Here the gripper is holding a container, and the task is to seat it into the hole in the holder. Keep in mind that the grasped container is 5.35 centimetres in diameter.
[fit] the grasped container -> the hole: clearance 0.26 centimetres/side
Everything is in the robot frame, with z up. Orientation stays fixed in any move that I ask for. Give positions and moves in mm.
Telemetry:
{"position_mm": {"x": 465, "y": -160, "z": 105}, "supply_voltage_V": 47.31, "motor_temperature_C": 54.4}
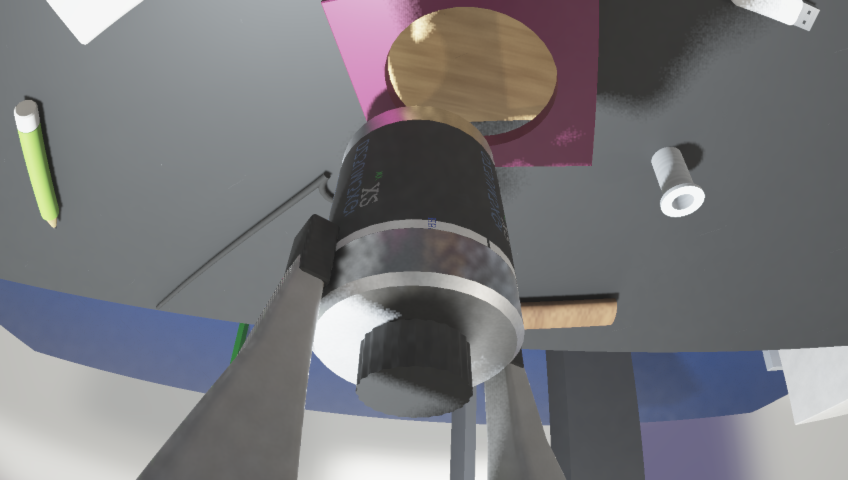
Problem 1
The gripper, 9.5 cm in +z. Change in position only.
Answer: {"x": 0, "y": 0, "z": 95}
